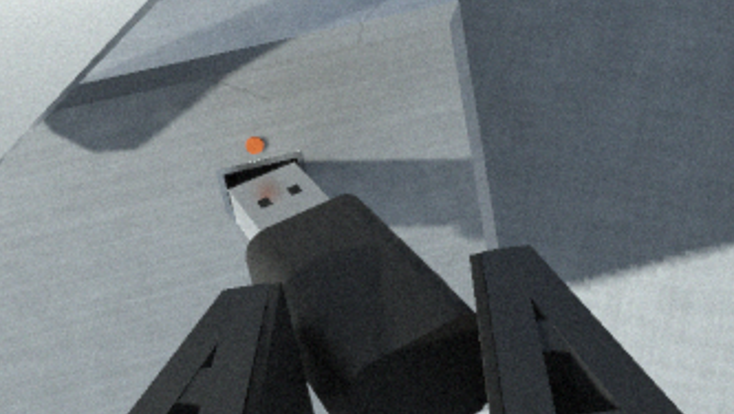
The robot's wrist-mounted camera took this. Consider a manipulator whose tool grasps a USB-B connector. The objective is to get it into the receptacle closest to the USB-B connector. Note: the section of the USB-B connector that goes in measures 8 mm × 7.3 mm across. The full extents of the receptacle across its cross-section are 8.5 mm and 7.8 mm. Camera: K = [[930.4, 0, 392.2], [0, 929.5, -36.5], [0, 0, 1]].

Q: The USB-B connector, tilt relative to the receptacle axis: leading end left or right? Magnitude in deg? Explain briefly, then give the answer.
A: Leading end at (267, 202)
30 mm back along its center line: (392, 352)
If it were straight, that would be at (277, 394)
The difference has a component of 118.1 px right
At about 11.87 px/mm, that's 118.1 / 11.87 = 9.9 mm
Its rear end leans asin(9.9 / 30) = 19° that way, so its leading end points left
So: 19 degrees left

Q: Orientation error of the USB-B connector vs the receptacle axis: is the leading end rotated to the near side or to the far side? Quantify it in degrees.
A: 3 degrees to the far side
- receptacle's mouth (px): (267, 195)
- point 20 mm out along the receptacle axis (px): (272, 305)
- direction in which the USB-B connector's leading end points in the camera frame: [-0.47, -0.21, 0.86]
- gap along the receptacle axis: 1.4 mm
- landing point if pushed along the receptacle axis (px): (267, 195)
